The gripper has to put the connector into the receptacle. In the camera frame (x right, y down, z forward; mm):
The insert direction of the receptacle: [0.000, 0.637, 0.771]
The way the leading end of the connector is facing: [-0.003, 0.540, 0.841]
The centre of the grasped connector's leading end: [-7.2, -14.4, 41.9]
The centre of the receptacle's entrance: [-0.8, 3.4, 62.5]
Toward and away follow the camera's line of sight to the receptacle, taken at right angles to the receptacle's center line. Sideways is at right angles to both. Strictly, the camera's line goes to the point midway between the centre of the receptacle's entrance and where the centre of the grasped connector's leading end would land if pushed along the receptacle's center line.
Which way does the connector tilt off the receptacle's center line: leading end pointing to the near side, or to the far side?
far side
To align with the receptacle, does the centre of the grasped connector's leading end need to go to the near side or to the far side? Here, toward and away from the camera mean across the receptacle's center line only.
near side
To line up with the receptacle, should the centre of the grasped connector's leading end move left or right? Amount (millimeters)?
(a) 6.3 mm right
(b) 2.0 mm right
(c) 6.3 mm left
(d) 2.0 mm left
a
